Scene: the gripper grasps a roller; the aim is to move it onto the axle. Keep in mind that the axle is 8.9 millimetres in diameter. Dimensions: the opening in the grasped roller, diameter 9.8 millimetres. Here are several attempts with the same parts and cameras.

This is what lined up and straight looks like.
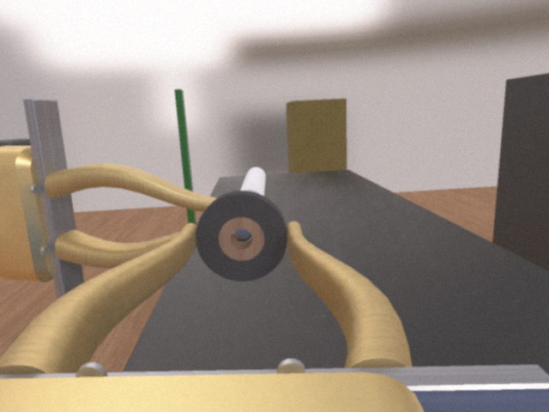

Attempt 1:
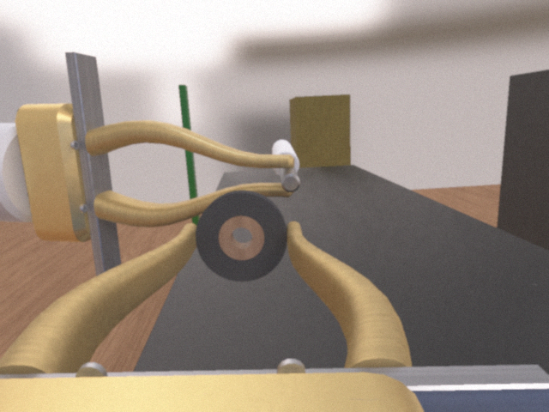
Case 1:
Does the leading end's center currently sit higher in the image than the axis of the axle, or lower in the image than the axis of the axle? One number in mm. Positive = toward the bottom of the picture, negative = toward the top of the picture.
+23.0
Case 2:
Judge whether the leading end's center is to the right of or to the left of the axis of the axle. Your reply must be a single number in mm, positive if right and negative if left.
-22.4
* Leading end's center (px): (243, 233)
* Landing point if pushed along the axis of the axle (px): (243, 230)

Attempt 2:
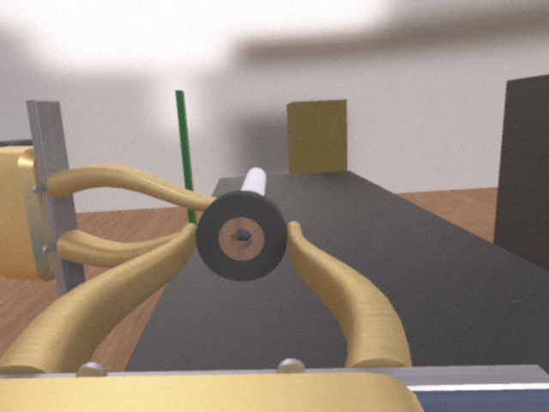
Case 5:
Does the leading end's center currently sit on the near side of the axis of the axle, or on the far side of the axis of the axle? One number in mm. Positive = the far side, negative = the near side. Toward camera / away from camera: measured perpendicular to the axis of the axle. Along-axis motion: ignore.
-0.3
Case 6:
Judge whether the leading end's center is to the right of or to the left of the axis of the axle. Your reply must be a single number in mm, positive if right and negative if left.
-0.1
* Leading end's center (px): (243, 232)
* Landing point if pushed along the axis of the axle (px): (243, 231)

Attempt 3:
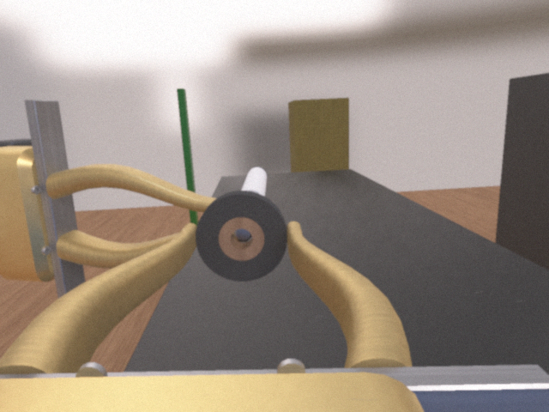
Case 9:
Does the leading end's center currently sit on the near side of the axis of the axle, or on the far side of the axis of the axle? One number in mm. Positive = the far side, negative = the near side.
-0.4
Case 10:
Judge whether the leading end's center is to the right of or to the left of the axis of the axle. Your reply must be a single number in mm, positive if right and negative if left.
-0.1
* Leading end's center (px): (243, 232)
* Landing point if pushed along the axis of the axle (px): (243, 232)

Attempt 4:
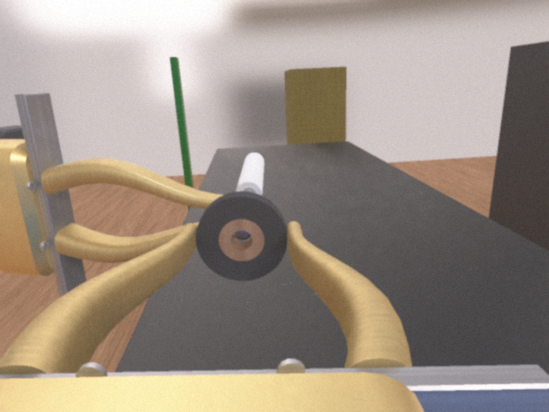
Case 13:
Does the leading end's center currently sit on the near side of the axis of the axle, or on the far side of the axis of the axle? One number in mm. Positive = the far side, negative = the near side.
-0.1
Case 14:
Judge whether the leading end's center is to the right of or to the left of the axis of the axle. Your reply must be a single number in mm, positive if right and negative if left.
+0.4
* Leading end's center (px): (243, 232)
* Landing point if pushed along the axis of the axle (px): (243, 232)

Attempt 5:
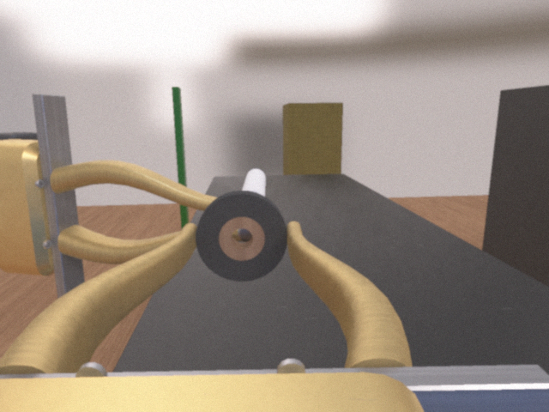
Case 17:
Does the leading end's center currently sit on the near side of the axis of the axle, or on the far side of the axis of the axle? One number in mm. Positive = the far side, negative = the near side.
-1.1
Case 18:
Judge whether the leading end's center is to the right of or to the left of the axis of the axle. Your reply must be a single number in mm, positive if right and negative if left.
-2.0
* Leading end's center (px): (242, 232)
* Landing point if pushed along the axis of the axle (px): (242, 230)
